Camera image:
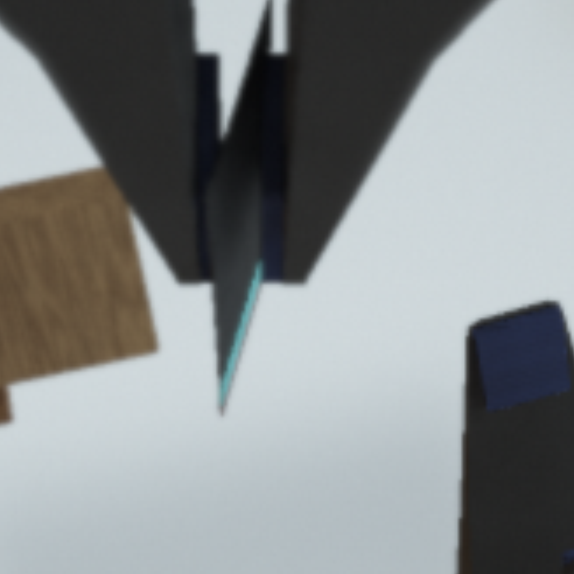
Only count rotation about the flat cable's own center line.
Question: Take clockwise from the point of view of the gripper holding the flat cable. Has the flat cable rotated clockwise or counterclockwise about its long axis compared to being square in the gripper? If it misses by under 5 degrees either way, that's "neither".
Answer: clockwise
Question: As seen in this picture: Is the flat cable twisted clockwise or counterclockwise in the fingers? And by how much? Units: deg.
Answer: 16 degrees clockwise
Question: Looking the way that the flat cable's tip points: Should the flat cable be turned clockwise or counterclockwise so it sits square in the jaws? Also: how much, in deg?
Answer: 16 degrees counterclockwise
